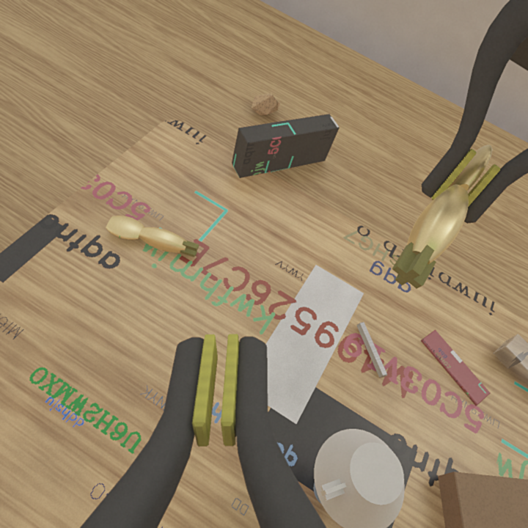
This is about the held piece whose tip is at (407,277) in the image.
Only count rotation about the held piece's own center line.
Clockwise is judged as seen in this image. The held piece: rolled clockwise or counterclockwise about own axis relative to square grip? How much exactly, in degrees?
6.7° clockwise
